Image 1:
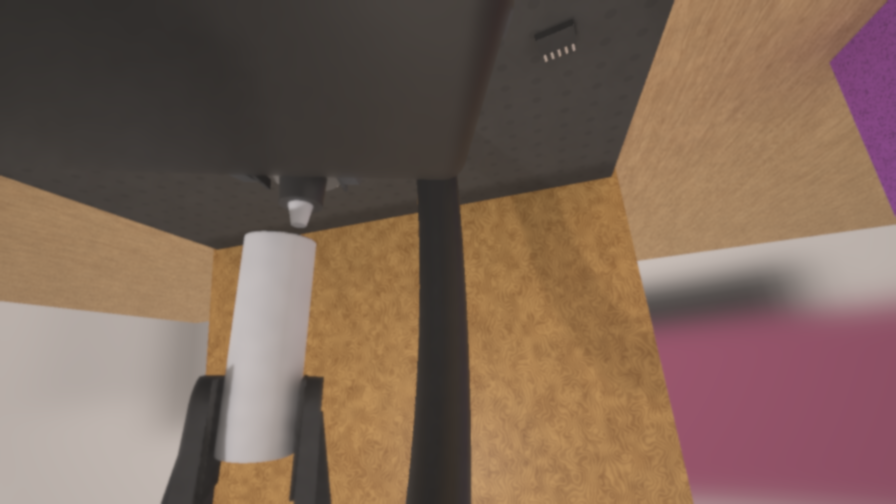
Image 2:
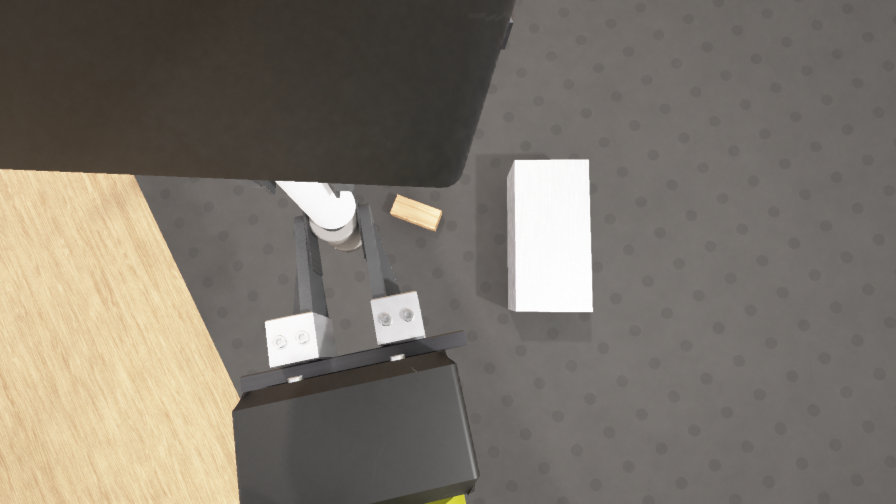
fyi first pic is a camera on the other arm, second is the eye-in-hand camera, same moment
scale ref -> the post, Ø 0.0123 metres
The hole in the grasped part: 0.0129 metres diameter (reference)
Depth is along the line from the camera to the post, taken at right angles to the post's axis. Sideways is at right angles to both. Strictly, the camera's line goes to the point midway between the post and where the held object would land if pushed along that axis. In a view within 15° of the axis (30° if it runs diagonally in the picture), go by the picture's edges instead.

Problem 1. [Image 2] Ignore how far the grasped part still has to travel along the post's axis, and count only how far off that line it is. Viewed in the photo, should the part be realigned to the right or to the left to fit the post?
Left
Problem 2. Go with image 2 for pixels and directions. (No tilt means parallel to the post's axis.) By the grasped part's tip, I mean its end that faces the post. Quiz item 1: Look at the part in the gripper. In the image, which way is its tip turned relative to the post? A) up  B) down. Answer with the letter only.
B
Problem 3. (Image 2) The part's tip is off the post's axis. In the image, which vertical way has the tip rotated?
Down
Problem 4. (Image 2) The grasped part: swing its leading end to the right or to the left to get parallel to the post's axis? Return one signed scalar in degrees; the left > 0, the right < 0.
-1
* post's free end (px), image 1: (298, 225)
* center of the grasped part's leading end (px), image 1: (281, 240)
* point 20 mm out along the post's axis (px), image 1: (290, 302)
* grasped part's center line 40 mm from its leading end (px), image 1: (261, 407)
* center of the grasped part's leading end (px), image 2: (332, 206)
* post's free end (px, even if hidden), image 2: (324, 208)
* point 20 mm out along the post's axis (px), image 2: (310, 194)
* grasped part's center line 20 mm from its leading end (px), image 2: (319, 187)
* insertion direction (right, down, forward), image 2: [-0.05, 0.11, 0.99]
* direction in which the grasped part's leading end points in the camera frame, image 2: [-0.06, 0.17, 0.98]
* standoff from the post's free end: 4 mm
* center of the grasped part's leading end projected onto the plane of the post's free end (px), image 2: (334, 209)
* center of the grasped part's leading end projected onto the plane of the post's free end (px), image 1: (283, 223)
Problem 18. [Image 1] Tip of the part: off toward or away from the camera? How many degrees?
Toward, 4°
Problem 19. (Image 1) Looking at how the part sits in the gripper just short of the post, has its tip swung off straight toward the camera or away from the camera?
Its tip has swung 4° toward the camera.
